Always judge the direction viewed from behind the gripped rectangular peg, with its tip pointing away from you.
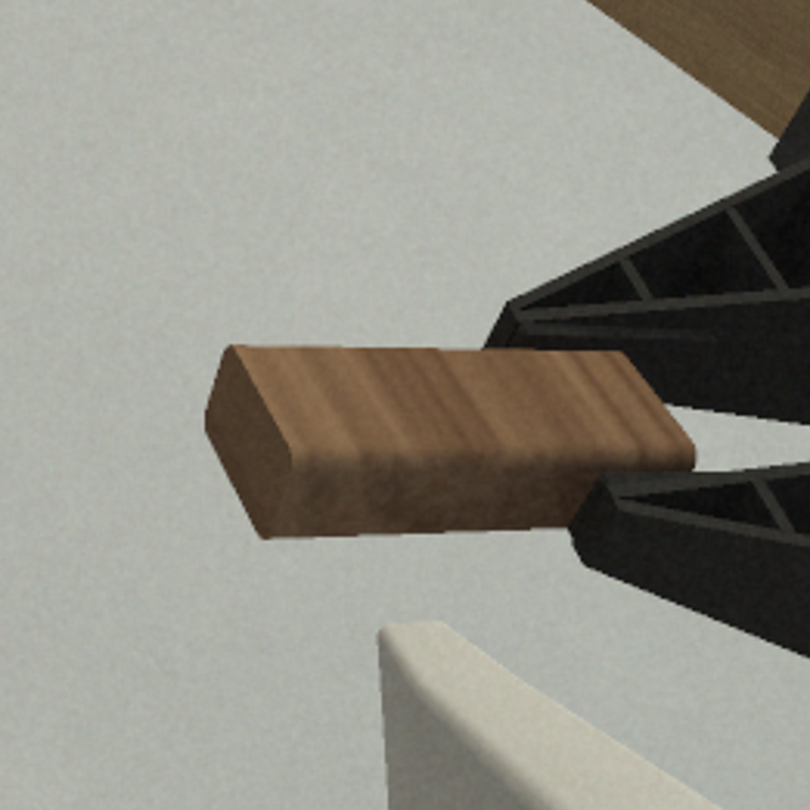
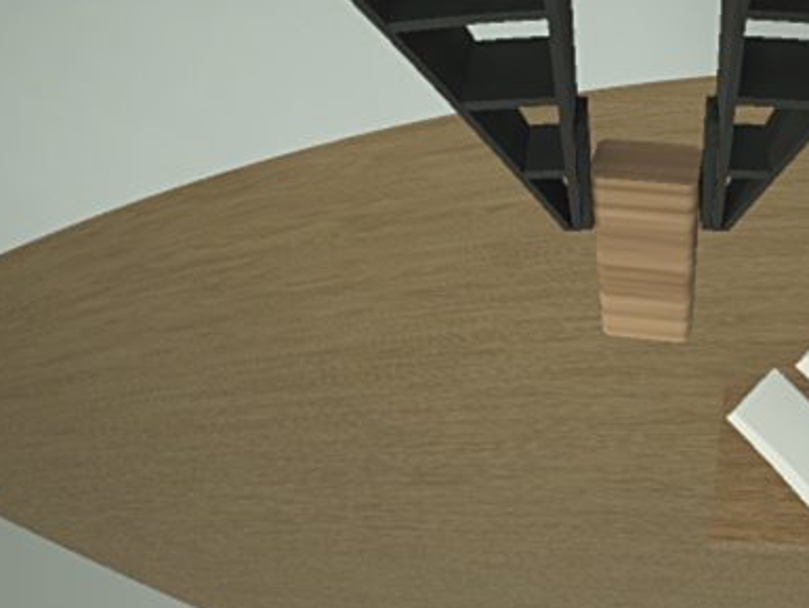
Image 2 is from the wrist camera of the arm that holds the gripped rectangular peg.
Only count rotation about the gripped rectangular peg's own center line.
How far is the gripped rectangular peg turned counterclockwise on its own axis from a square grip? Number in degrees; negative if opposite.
-8
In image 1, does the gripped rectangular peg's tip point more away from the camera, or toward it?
Toward
